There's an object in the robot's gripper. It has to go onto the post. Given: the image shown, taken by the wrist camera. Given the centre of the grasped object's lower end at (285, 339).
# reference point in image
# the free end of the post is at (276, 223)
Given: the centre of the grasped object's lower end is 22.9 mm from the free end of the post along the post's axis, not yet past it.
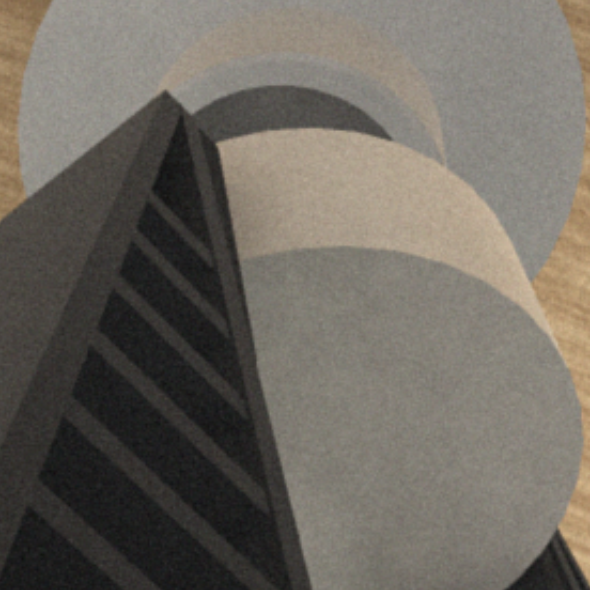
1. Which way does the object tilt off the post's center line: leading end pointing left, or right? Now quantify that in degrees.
left, 11°

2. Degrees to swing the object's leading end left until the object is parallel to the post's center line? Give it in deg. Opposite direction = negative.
-11

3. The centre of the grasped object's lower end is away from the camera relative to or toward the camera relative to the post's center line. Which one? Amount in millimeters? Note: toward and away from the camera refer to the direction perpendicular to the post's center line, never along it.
away, 1 mm

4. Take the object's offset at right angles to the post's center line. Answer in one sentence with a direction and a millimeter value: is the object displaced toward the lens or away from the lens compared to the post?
It is displaced 1 mm away from the lens.

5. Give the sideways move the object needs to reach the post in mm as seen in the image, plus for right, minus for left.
-2 mm

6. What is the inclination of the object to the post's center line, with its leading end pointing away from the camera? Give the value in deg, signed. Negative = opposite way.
-11
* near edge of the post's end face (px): (302, 62)
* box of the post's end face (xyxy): [116, 61, 445, 373]
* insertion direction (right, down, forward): [0.21, -0.40, 0.89]
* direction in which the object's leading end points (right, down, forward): [0.03, -0.58, 0.81]
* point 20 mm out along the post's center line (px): (260, 311)
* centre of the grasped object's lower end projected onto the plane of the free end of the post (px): (299, 234)
